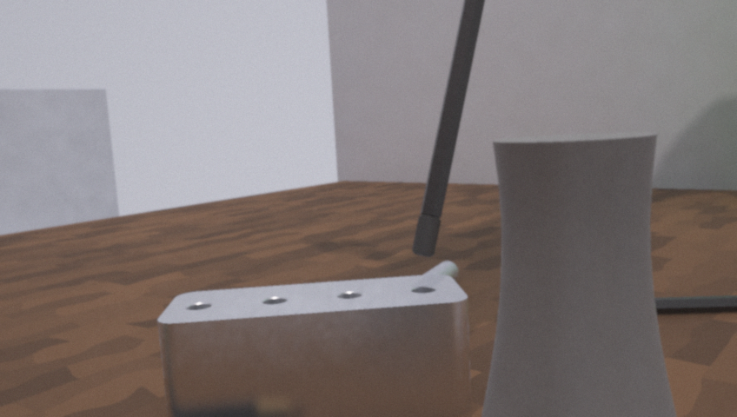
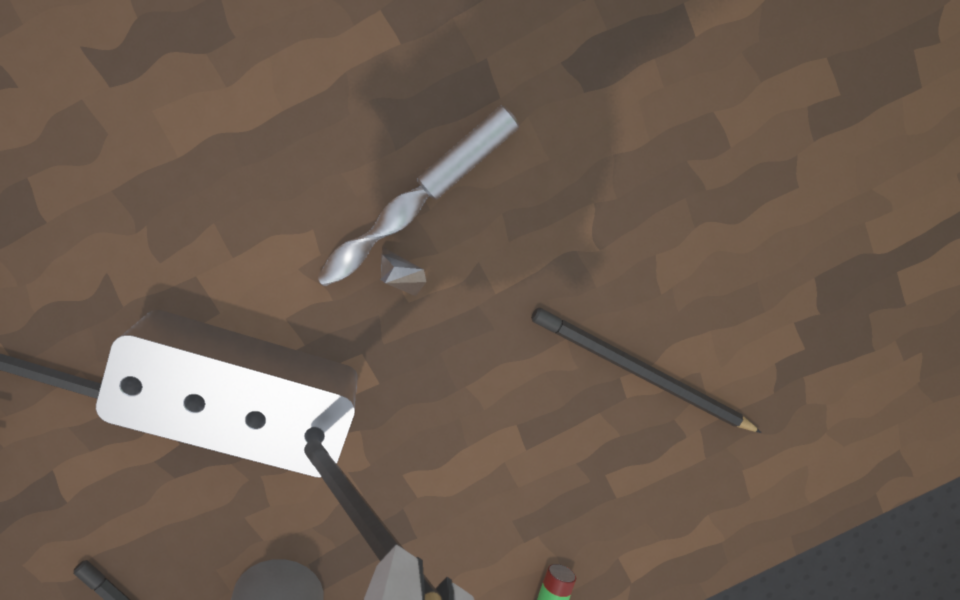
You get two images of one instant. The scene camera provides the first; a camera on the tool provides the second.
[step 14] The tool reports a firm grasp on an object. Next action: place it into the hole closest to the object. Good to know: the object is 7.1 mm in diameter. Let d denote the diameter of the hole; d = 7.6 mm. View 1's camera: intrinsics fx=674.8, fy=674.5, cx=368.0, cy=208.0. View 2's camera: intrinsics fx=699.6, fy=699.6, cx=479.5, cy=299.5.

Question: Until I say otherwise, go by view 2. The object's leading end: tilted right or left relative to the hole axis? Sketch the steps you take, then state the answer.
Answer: Leading end at [312, 447]
50 mm back along its center line: [350, 498]
If it were straight, that would be at [295, 523]
The difference has a component of 48.4 px right
At about 3.26 px/mm, that's 48.4 / 3.26 = 14.8 mm
Its back end leans asin(14.8 / 50) = 17° that way, so its leading end points left
So: Left
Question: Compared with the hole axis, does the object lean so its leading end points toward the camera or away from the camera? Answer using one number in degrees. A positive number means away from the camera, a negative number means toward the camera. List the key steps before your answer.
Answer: Leading end at [312, 447]
50 mm back along its center line: [350, 498]
If it were straight, that would be at [295, 523]
The difference has a component of 27.1 px toward the camera
At about 2.89 px/mm, that's 27.1 / 2.89 = 9.4 mm
Its back end leans asin(9.4 / 50) = 11° that way, so its leading end points away from the camera
So: 11
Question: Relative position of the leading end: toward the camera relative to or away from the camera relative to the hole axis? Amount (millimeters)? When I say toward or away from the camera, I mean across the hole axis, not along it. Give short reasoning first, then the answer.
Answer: View 2: leading end at [312, 447], hole at [314, 436]
View 1: leading end at [422, 255], hole at [423, 289]
Let g be the gap along the axis, d the offset away from view 2's camera, and s the offset to the right in view 2
s ≈ 0.3 mm
In view 2 it looks 4.3 mm out along the axis: 0.45 g + 0.89 d = 4.3
In view 1 it looks 10.6 mm out along the axis: 0.97 g - 0.25 d + 0.06 s = 10.6
Solving: g = 10.8 mm, d = -0.6 mm
So: Toward, 0.6 mm
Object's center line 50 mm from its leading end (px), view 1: [453, 102]
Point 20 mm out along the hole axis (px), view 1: [420, 226]
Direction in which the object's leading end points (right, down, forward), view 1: [-0.21, 0.97, -0.11]
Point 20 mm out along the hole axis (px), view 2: [308, 460]
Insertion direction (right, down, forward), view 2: [-0.12, -0.26, 0.96]
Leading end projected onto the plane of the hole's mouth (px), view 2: [315, 435]
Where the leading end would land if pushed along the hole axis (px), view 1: [423, 289]
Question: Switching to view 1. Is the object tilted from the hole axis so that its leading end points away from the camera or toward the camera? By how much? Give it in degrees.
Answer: Toward, 15°
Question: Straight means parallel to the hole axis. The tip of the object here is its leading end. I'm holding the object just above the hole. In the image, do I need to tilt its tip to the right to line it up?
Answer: Yes
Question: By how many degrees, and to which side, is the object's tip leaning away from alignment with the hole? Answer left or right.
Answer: 14 degrees, left
